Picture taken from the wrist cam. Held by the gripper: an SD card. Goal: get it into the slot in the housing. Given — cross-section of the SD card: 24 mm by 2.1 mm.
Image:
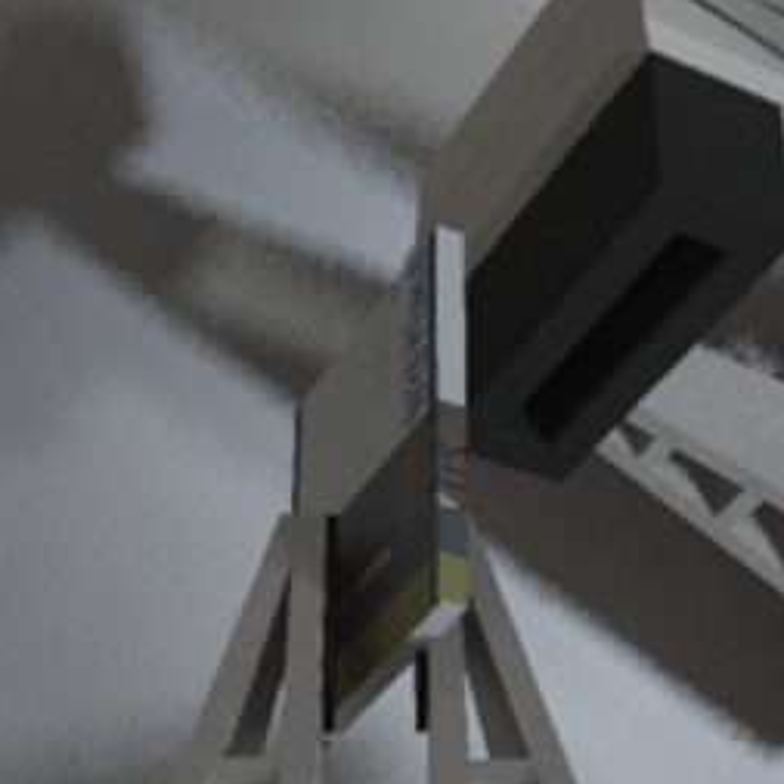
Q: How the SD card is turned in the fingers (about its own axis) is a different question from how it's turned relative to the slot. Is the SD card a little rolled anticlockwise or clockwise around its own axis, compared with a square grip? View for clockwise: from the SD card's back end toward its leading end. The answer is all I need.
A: Clockwise

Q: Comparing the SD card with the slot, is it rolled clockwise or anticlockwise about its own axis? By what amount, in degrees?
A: 0°

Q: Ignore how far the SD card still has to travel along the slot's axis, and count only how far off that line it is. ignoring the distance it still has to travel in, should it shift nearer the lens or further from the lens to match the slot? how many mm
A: further from the lens, 4.1 mm

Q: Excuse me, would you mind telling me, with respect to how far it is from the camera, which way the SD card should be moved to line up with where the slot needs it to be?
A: Farther from the camera

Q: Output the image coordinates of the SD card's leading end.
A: (374, 325)

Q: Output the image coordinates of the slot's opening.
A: (606, 348)

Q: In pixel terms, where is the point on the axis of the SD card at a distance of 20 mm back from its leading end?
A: (371, 544)

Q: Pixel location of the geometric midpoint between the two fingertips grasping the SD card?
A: (375, 543)

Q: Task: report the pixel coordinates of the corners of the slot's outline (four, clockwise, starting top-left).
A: (677, 234), (726, 254), (545, 447), (499, 432)

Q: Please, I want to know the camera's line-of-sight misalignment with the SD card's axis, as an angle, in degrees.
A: 49

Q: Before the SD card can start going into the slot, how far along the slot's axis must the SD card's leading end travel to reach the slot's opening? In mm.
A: 0.9 mm

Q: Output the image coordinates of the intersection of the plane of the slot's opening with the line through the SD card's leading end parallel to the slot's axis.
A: (374, 316)
